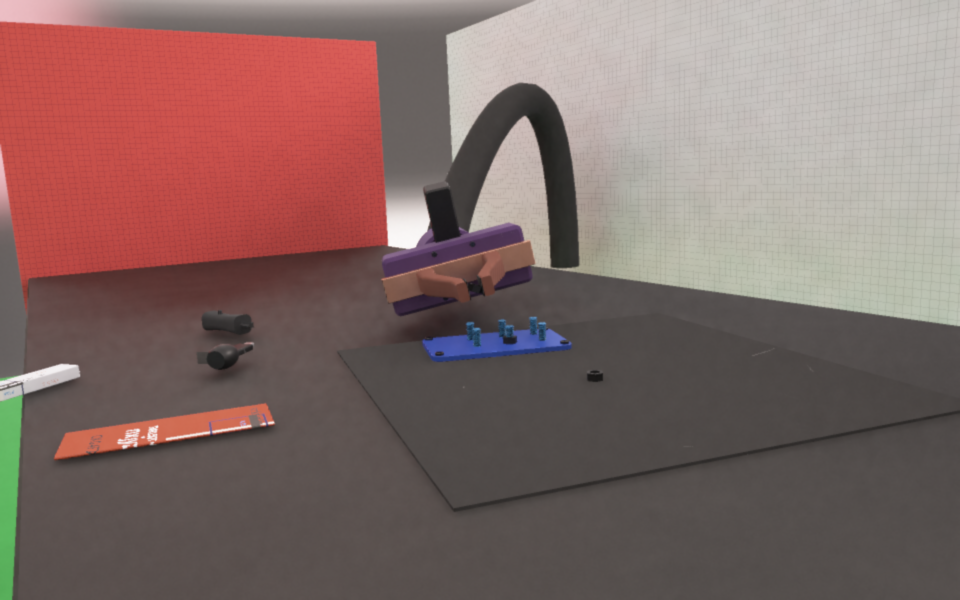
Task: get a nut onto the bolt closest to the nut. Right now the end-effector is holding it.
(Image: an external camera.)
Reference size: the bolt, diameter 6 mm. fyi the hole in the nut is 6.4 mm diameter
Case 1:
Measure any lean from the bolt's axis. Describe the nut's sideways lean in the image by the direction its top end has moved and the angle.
Right, 21°
